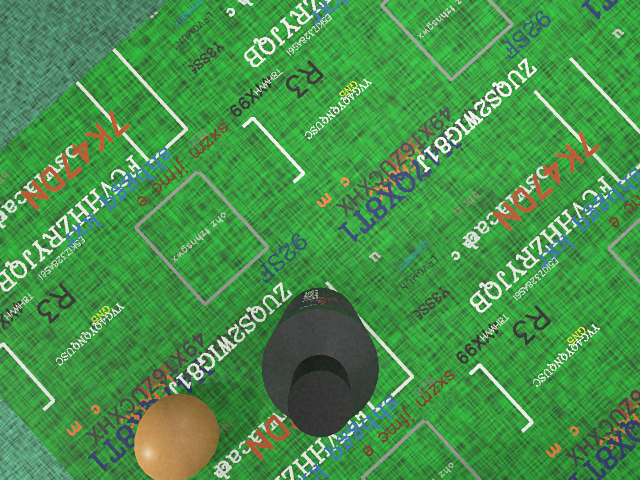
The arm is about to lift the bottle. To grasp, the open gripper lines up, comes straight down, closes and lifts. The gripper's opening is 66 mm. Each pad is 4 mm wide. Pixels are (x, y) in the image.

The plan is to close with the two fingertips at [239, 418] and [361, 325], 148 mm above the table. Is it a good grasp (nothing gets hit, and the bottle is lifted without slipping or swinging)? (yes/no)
no
